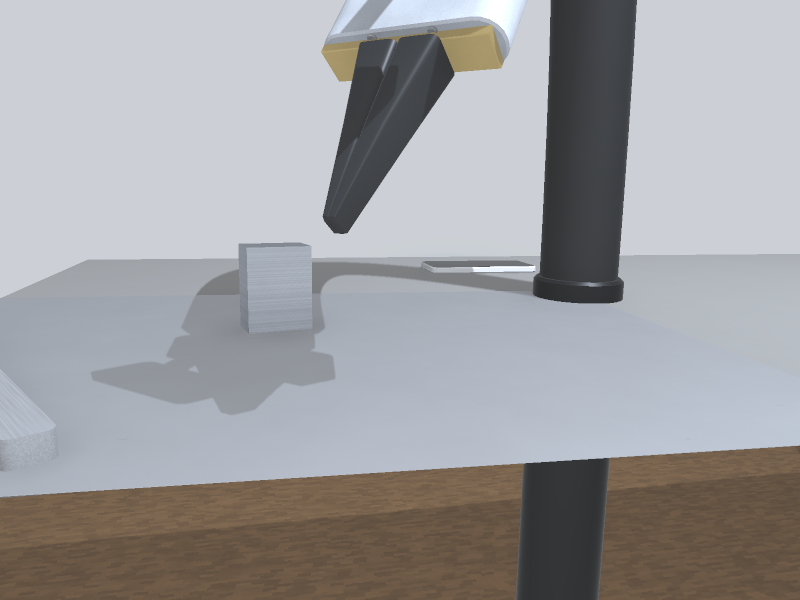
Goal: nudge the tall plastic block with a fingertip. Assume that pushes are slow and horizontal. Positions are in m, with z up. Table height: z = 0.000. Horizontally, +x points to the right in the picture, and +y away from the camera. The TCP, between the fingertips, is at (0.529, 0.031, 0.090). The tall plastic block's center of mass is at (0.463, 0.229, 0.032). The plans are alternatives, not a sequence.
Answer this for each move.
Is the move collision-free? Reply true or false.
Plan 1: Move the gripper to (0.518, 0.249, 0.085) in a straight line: true
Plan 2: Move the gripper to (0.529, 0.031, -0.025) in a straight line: false
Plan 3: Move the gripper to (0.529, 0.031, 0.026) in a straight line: true
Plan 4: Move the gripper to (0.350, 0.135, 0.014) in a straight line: true
